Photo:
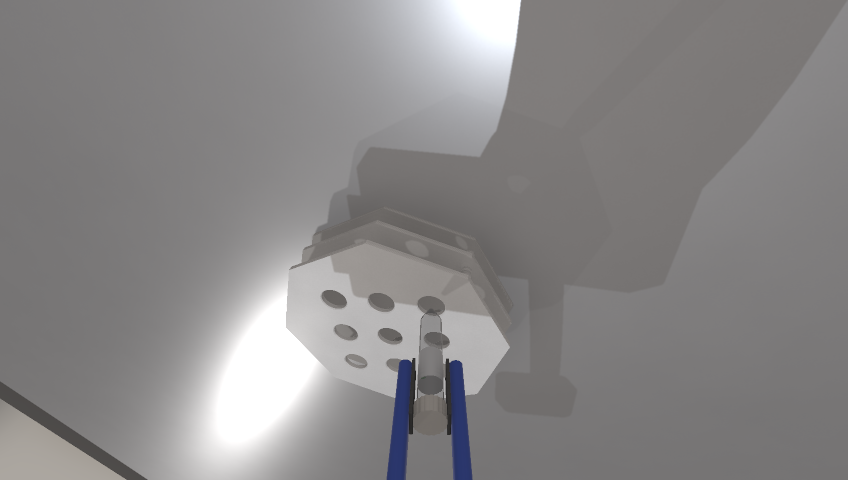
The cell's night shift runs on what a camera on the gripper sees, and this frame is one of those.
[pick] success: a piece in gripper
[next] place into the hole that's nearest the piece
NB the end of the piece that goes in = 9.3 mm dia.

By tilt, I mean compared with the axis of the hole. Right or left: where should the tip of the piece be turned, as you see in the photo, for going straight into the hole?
right
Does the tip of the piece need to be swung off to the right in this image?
Yes.
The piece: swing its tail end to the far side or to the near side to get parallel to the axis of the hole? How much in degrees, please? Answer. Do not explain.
far side, 14°
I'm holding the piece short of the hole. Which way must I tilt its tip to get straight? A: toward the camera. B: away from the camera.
A
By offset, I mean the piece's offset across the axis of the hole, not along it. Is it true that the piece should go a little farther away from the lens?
Yes
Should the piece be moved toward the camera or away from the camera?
away from the camera
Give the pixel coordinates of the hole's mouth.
(431, 306)
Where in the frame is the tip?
(431, 310)
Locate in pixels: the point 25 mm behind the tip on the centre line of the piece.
(430, 347)
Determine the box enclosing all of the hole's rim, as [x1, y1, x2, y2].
[417, 296, 445, 316]
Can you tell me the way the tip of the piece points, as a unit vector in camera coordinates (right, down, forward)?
[0.02, -0.44, 0.90]
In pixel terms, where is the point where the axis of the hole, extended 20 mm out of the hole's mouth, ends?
(422, 340)
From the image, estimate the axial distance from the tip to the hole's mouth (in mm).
4.0 mm
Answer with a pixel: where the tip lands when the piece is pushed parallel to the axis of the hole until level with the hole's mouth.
(432, 304)
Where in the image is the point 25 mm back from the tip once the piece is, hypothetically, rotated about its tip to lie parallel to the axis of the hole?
(419, 355)
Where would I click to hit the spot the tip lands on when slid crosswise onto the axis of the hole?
(429, 313)
